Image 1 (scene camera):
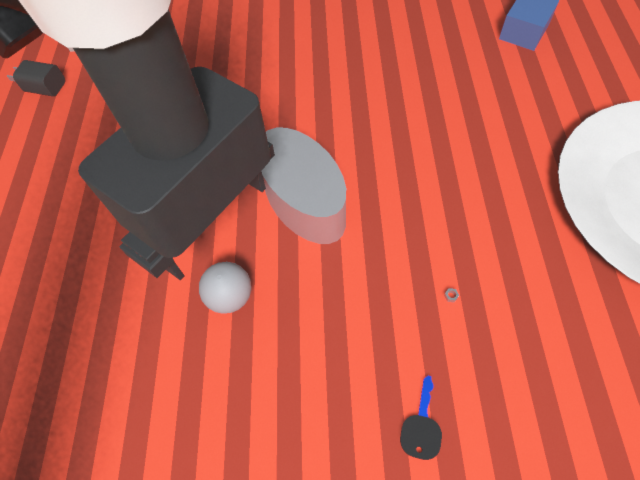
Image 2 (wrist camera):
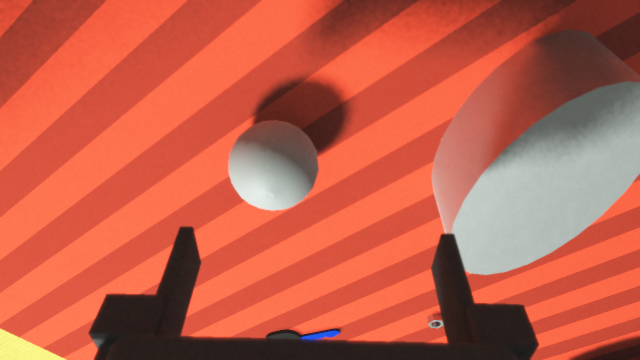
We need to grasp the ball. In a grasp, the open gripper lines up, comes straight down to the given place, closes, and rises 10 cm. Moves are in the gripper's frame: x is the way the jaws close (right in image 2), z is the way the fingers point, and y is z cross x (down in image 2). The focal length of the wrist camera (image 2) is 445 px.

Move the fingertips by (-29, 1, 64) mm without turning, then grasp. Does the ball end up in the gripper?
Yes

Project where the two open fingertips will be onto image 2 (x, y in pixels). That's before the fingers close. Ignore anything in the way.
(166, 138) and (344, 143)

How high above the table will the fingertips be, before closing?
13 mm

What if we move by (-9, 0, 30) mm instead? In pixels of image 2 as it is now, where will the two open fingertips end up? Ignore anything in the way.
(191, 185) and (396, 191)

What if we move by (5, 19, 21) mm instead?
(229, 237) and (429, 243)

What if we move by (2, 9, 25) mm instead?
(221, 213) and (424, 218)

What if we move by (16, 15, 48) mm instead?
(264, 187) and (445, 192)
